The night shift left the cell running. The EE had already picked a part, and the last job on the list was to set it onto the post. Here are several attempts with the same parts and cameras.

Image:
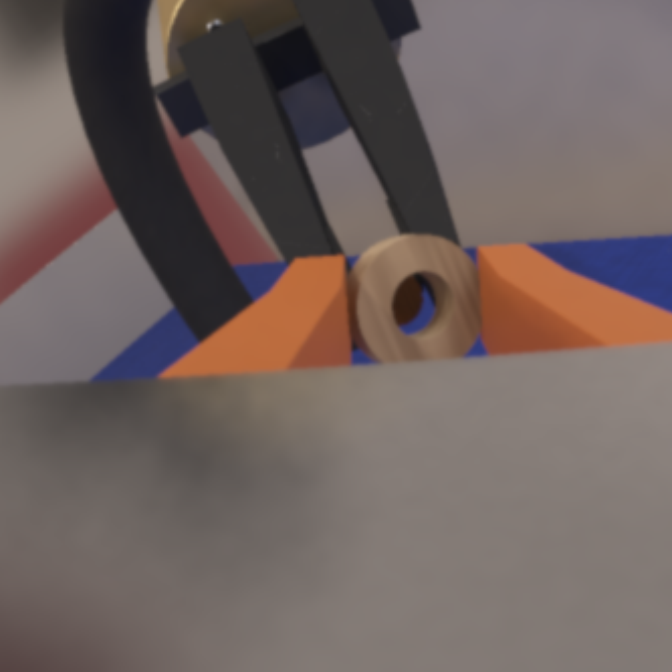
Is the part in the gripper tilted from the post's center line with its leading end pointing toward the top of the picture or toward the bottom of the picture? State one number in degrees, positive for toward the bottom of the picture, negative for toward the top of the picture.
+2
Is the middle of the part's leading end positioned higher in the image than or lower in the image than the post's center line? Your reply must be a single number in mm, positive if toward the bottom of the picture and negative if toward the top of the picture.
+0.1
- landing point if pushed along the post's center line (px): (404, 300)
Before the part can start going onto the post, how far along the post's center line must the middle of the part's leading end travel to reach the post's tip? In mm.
Unclear from nearly end-on: probably 2 to 19 mm. A look from the side would settle it.

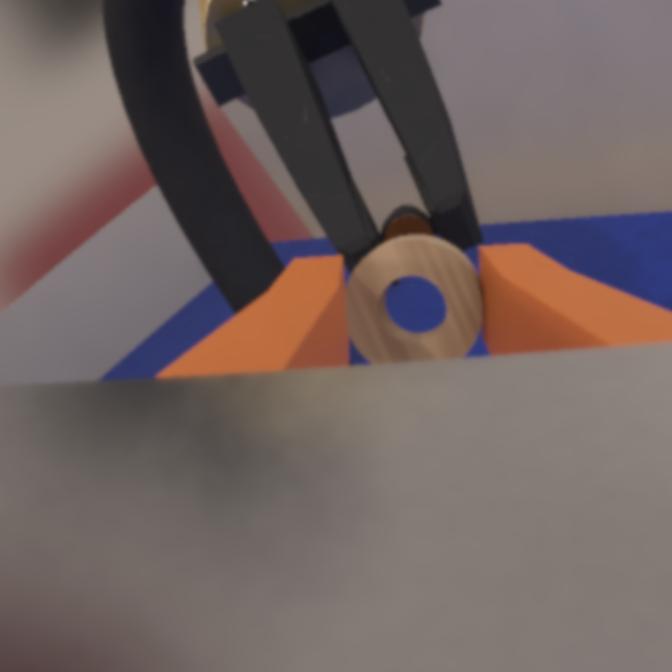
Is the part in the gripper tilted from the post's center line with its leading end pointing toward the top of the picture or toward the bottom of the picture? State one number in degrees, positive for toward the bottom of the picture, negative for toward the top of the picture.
-4
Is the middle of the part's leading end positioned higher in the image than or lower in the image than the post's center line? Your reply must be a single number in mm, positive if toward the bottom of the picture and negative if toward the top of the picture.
+9.8
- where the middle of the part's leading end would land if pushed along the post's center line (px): (415, 287)
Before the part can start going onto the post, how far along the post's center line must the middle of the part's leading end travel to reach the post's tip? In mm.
Unclear from nearly end-on: probably 22 to 41 mm. A look from the side would settle it.

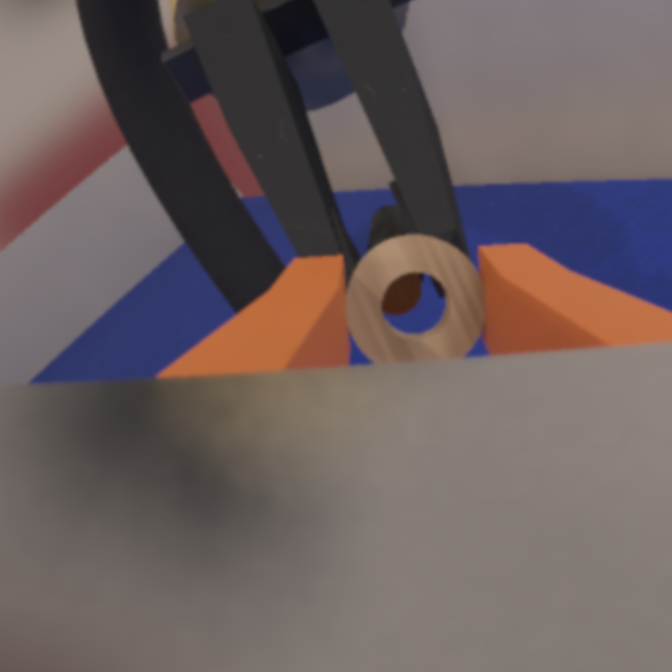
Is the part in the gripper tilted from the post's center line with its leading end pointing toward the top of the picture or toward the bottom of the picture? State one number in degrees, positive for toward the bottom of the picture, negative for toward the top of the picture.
+5
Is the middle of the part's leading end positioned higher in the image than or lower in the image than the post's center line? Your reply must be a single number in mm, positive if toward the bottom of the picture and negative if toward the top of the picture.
+0.6
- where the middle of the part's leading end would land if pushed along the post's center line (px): (411, 292)
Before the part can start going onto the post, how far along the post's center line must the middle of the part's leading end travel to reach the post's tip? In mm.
Unclear from nearly end-on: probably 7 to 24 mm. A look from the side would settle it.

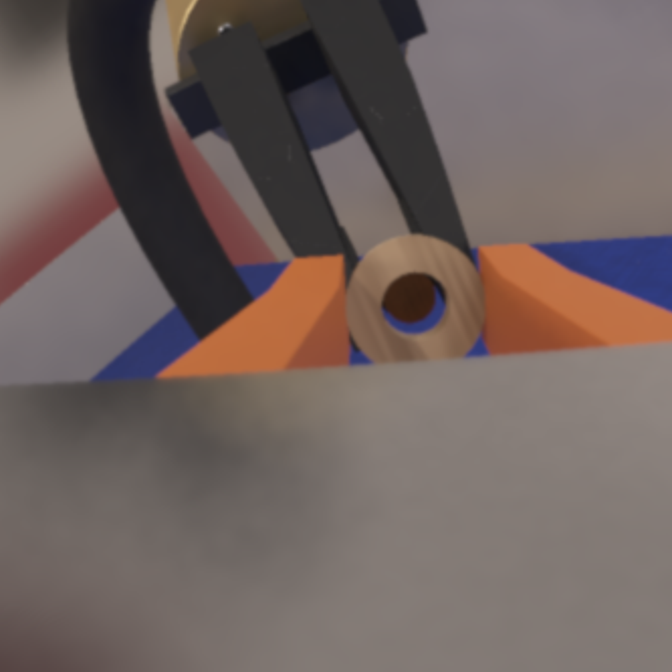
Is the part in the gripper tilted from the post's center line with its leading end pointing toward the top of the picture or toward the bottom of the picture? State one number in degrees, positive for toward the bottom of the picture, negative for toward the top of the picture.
0
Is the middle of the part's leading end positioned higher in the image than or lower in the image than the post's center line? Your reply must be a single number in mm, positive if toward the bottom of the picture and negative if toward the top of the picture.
0.0
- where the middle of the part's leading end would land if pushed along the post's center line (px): (410, 297)
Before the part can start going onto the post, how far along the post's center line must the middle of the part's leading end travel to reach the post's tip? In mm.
Unclear from nearly end-on: probably 7 to 24 mm. A look from the side would settle it.
